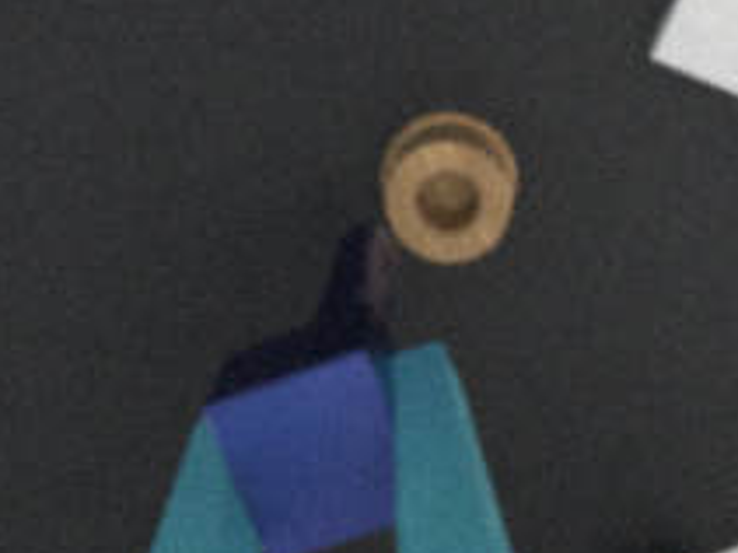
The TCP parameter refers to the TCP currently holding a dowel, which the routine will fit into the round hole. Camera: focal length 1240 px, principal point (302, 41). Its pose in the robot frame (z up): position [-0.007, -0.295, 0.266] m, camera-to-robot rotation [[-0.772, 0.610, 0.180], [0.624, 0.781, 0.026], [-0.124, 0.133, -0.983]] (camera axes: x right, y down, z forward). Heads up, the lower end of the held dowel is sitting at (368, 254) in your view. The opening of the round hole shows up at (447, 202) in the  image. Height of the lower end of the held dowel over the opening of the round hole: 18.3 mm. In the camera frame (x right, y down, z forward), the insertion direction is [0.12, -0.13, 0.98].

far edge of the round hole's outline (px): (443, 232)
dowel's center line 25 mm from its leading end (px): (357, 295)
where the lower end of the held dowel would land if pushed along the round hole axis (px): (374, 228)
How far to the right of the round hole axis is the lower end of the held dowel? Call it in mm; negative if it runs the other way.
-14.5
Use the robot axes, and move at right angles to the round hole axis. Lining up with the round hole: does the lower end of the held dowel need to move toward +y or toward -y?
+y
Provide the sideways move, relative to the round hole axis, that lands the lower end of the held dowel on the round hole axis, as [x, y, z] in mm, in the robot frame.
[-15.8, 4.9, 0.0]
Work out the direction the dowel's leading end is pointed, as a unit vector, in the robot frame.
[0.00, 0.01, -1.00]
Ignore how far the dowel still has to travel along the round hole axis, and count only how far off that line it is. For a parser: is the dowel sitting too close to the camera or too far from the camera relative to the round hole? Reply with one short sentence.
It is too far from the camera.
